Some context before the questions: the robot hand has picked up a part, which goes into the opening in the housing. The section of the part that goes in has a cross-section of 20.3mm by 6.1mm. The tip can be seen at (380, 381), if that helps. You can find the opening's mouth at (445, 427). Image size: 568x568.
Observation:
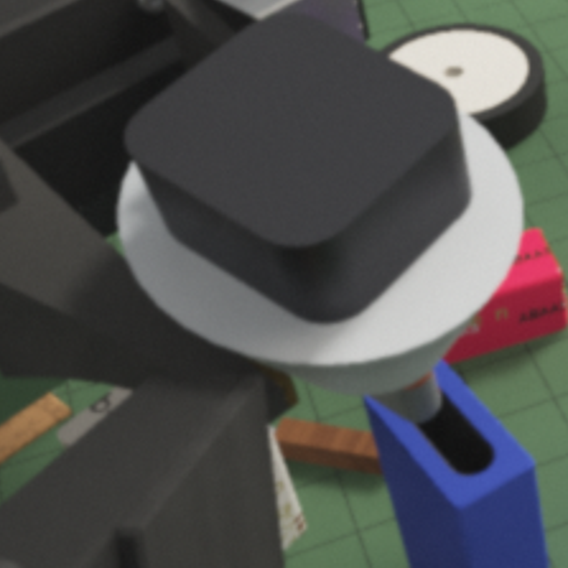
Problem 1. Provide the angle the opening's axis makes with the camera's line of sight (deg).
41 degrees

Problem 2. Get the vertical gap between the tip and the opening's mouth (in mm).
16 mm

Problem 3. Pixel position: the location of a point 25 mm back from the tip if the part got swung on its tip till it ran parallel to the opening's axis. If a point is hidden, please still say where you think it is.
(345, 246)

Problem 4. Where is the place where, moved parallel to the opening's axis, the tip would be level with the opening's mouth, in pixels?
(399, 453)

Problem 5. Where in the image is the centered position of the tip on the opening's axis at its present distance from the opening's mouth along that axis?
(430, 355)

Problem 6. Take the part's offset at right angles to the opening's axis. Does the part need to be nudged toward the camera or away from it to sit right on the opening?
Away from it

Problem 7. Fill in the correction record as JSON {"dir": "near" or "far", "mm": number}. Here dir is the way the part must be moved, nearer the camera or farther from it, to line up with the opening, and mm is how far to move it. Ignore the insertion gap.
{"dir": "far", "mm": 3}

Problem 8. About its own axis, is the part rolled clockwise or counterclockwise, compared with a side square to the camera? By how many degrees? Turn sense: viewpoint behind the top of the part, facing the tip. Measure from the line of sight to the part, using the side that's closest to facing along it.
Counterclockwise, 33 degrees

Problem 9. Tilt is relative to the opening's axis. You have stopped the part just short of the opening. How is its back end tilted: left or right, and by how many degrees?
Left, 2°

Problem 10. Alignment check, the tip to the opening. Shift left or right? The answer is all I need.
Right

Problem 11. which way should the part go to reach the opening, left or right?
right

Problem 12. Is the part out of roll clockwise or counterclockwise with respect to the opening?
Counterclockwise

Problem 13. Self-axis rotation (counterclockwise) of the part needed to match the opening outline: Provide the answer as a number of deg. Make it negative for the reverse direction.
-17

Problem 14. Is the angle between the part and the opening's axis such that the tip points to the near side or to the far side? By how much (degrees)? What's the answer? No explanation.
Far side, 9 degrees
